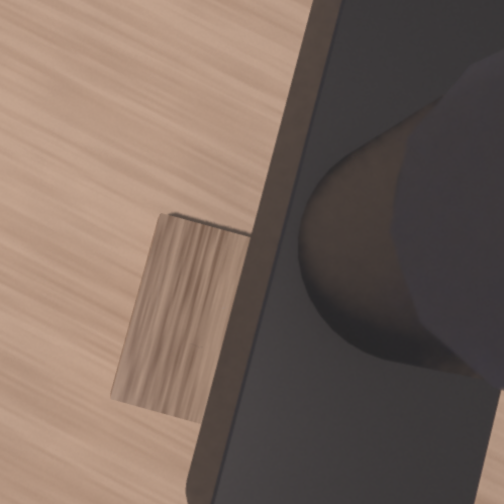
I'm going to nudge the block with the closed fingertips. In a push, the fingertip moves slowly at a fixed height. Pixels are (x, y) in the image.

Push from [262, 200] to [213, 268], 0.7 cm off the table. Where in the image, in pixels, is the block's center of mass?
[178, 317]

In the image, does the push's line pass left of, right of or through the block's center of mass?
Through it

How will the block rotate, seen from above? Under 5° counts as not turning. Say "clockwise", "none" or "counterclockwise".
none
